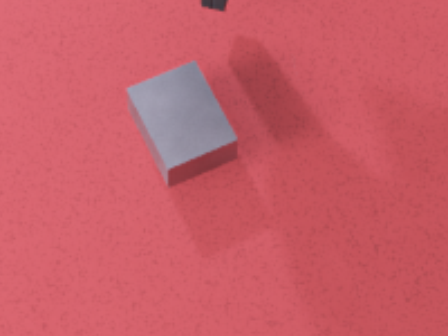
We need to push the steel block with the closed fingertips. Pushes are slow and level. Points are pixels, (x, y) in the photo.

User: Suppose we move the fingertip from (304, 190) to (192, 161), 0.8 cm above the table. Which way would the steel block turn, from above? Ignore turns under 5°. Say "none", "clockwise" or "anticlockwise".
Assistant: clockwise
